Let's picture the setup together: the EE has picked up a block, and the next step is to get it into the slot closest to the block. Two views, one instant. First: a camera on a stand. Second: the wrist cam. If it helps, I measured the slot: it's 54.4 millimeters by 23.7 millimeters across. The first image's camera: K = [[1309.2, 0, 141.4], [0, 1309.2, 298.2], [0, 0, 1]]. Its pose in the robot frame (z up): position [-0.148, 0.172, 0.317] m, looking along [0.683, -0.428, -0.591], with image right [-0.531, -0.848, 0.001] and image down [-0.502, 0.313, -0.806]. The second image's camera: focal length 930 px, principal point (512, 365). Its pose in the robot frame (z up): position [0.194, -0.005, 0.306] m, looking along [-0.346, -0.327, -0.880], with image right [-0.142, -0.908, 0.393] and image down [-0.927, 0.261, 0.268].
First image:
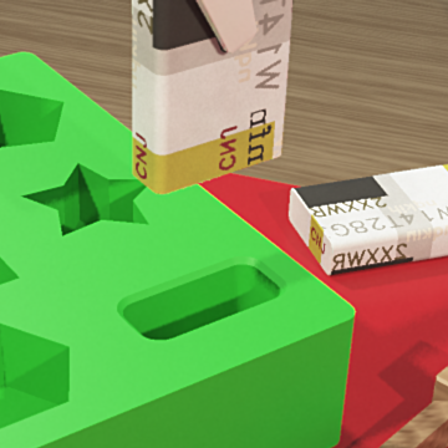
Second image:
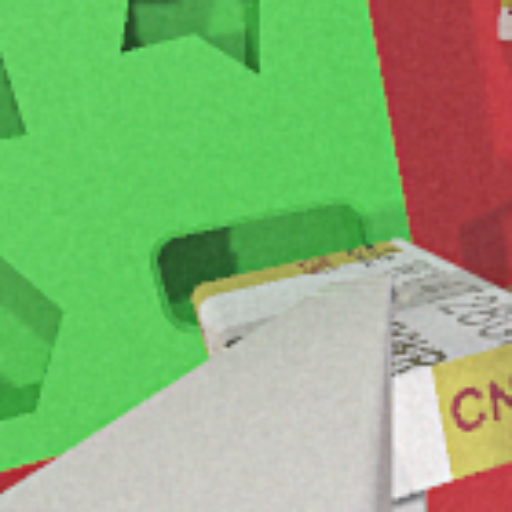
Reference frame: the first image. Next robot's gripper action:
It's lined up and straight, so push it straight in.
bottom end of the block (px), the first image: (207, 163)
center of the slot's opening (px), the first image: (202, 296)
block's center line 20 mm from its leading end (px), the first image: (210, 107)
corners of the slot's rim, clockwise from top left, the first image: (115, 304), (247, 255), (288, 289), (153, 341)
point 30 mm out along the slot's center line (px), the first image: (205, 221)
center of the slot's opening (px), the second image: (270, 264)
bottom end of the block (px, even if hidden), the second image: (311, 298)
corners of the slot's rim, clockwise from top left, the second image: (151, 243), (359, 199), (376, 283), (176, 331)
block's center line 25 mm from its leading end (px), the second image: (338, 324)
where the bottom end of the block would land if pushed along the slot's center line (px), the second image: (272, 259)
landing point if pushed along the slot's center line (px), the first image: (203, 294)
